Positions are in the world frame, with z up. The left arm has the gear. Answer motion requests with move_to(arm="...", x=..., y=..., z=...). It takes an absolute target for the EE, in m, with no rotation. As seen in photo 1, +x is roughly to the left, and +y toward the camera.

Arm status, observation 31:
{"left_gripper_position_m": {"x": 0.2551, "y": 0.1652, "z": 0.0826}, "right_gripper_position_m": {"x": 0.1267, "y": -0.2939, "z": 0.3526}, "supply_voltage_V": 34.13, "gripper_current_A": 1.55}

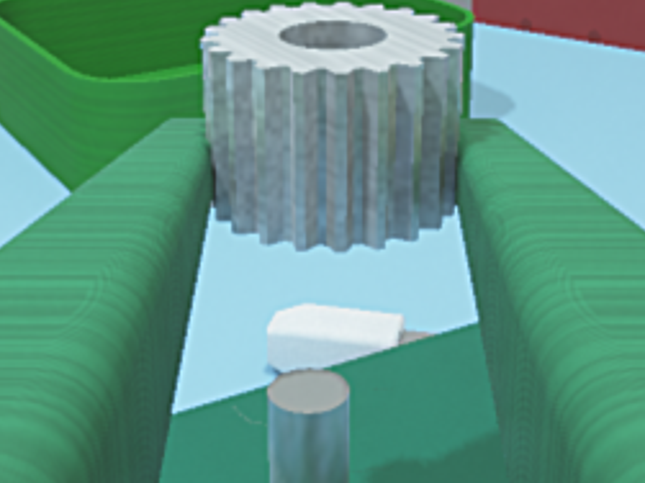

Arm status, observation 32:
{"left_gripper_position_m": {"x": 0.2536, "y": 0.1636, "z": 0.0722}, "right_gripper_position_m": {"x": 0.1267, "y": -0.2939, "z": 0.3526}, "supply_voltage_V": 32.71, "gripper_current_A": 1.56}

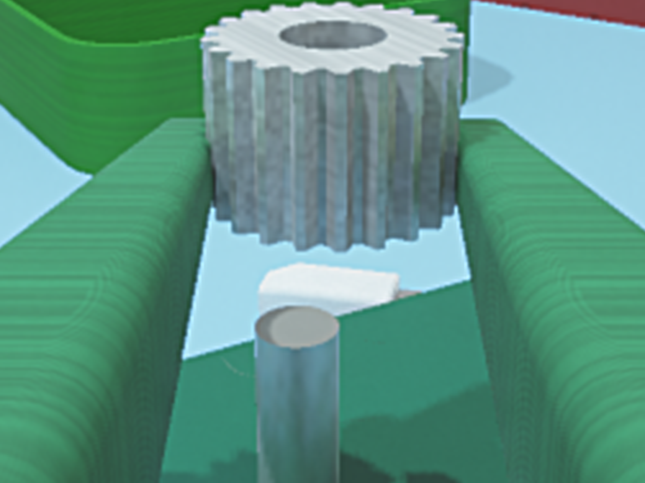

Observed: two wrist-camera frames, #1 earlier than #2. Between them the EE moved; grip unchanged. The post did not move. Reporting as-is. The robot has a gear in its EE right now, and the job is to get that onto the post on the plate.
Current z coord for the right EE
0.3526 m
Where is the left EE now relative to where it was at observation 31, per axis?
{"x": -0.0015, "y": -0.0016, "z": -0.0104}
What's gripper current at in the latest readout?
1.56 A
